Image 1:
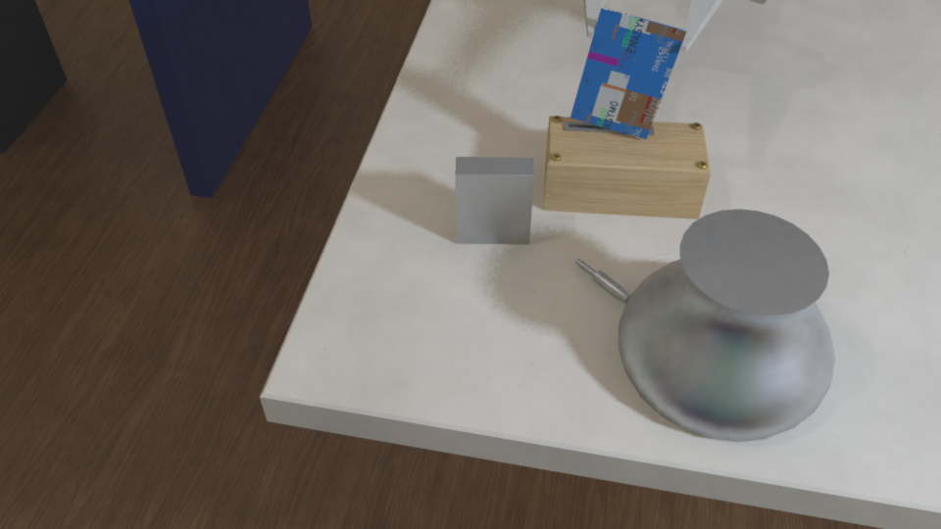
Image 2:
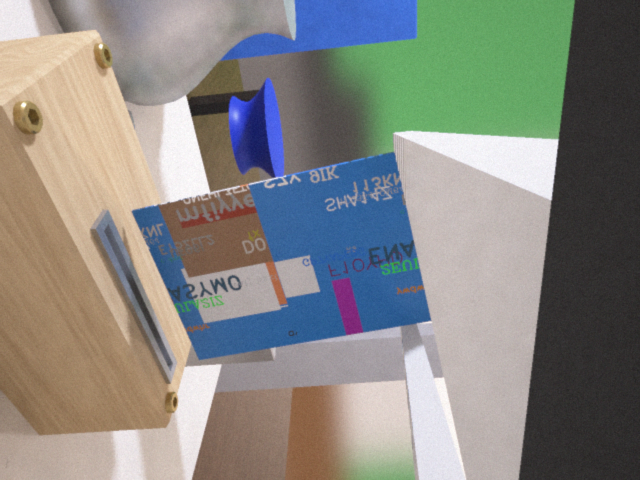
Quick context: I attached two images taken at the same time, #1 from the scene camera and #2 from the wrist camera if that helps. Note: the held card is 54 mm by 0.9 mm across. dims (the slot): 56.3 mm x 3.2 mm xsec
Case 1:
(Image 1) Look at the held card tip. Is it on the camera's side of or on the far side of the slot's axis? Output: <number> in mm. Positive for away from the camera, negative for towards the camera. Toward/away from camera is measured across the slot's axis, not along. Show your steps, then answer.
Image 1: tip at [608, 128], slot at [609, 127]
Image 2: tip at [167, 290], slot at [143, 306]
Let g be the gap along the axis, d the offset away from image 1's camera, and s the offset to the right in image 1
s ≈ -0.6 mm
In image 1 it looks -0.6 mm out along the axis: 0.79 g + 0.61 d = -0.6
In image 2 it looks 7.2 mm out along the axis: 0.91 g - 0.33 d - 0.25 s = 7.2
Solving: g = 5.0 mm, d = -7.5 mm
Answer: -7.5

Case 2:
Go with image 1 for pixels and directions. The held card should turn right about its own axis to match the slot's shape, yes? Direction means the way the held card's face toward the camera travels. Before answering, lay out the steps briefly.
Across its tip, its midline runs from [572, 118] to [644, 138]
Matched to the slot, that would run from [571, 122] to [644, 134]
So it's rolled about 11° left
Answer: Yes

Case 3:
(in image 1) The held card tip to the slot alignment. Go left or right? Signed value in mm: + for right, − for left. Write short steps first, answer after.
Tip at [608, 128], slot at [609, 127]
Gap along the axis ≈ 5.0 mm
Pushed straight in, it lands at [607, 134]
Its miss has a component of 0.9 px left
Scale that way ≈ 1.46 px/mm
Offset = 0.9 / 1.46 = 0.6 mm
Answer: +0.6

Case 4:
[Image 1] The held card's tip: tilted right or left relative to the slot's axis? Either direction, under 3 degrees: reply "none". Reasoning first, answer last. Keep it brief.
Tip at [608, 128]
50 mm back along its center line: [627, 67]
If it were straight, that would be at [617, 66]
The difference has a component of 10.8 px right
At about 1.57 px/mm, that's 10.8 / 1.57 = 6.9 mm
Its back end leans asin(6.9 / 50) = 8° that way, so its tip points left
Answer: Left
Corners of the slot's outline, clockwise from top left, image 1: [568, 124], [649, 128], [650, 131], [568, 127]
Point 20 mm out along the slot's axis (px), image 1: [612, 104]
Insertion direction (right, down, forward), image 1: [0.00, 0.68, 0.73]
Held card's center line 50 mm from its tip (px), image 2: [329, 259]
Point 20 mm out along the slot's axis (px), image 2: [210, 300]
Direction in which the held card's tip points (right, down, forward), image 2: [-0.97, 0.19, 0.15]
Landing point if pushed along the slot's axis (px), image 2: [151, 292]

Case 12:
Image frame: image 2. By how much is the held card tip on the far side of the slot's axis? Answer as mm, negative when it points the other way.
+6.4

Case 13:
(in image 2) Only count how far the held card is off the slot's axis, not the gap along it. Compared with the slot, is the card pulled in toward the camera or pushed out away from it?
Pushed out

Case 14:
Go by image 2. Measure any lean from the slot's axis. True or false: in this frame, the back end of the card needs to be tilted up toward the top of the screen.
False
